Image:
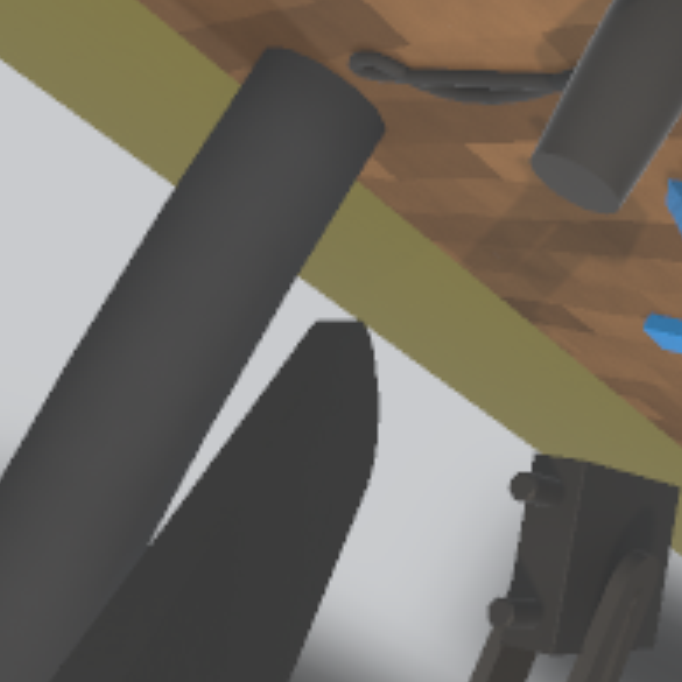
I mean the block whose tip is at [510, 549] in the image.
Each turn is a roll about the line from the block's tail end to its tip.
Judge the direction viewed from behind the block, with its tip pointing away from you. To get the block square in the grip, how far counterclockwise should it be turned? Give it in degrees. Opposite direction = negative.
14

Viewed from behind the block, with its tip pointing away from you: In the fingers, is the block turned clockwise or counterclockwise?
Clockwise
